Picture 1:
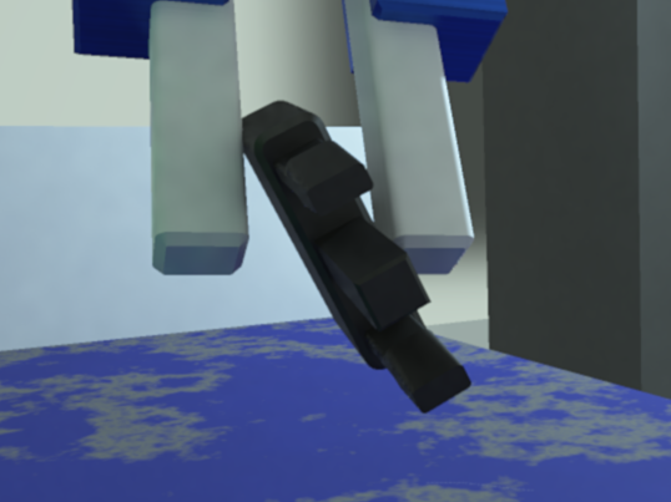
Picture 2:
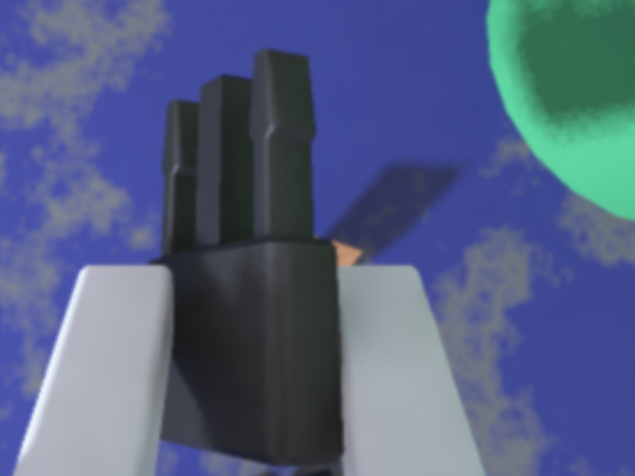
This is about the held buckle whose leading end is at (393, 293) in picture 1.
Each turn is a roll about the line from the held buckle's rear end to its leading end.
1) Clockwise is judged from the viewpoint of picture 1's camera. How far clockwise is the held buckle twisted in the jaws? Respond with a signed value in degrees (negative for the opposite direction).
-30.1
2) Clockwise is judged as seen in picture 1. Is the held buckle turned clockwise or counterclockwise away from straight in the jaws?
Counterclockwise
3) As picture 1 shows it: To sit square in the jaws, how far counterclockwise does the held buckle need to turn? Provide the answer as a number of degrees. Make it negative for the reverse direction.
-30.1
